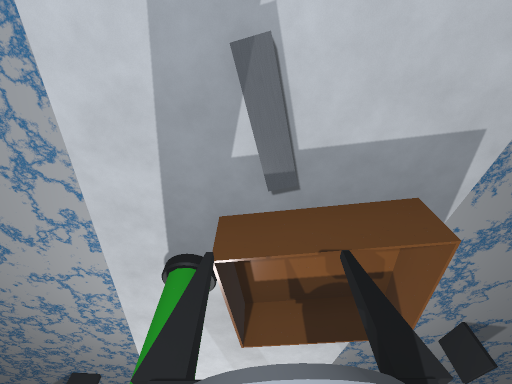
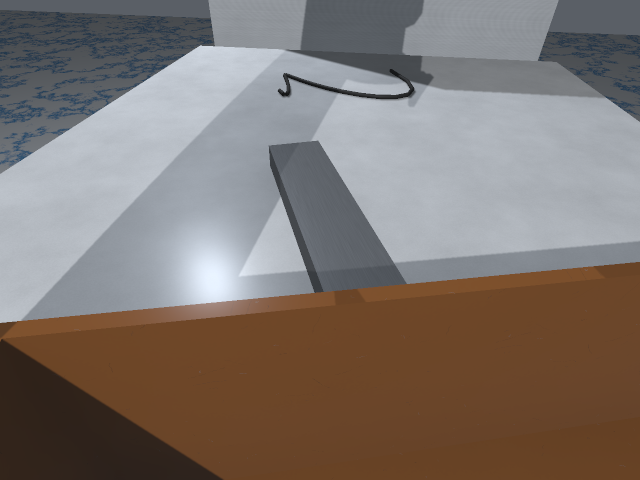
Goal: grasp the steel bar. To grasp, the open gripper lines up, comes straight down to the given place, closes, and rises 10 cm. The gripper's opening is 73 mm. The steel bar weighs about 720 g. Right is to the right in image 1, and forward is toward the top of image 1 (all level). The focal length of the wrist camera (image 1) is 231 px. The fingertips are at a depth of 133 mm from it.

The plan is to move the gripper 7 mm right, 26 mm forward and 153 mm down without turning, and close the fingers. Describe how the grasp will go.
It's held firmly, and lifts cleanly.

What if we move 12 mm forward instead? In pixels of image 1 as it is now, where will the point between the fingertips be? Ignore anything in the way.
(278, 239)

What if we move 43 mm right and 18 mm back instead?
(344, 273)

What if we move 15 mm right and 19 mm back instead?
(300, 275)

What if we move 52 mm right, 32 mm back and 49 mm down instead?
(333, 233)
